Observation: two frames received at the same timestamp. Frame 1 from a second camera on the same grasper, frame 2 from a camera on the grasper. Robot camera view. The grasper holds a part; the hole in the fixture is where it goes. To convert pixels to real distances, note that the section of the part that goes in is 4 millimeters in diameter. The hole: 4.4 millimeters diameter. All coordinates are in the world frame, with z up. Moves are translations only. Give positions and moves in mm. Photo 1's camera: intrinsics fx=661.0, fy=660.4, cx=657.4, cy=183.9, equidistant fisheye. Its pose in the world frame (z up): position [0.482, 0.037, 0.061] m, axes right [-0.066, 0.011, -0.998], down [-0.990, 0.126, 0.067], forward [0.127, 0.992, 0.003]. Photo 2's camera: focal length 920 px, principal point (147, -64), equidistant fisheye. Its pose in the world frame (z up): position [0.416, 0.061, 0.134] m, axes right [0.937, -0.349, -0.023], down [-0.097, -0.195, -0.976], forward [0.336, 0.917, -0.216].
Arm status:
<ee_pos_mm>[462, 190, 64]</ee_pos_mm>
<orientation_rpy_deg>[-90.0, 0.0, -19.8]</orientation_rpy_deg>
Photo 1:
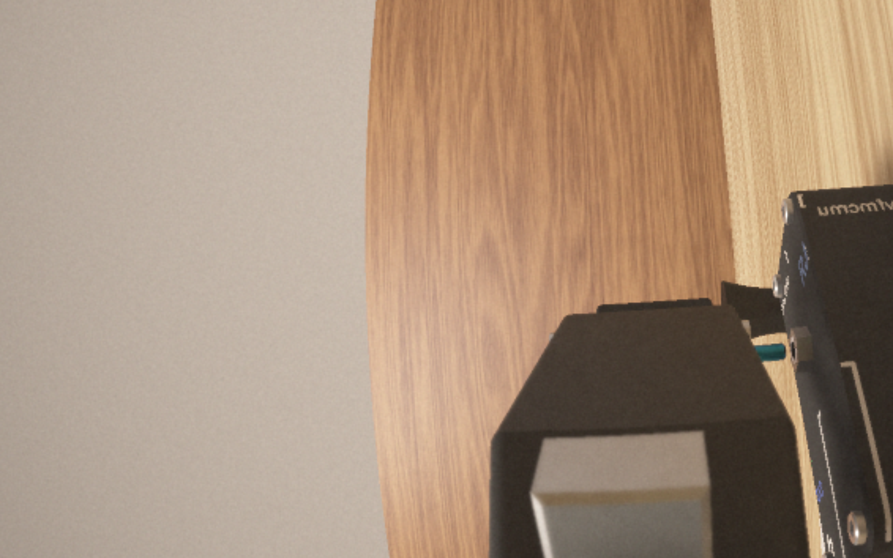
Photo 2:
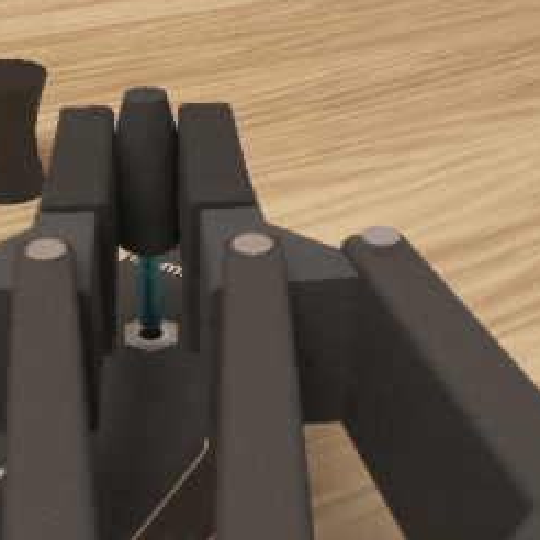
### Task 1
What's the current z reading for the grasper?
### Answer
64
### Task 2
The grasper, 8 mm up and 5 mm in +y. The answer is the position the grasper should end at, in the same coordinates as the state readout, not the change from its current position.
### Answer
[462, 195, 72]
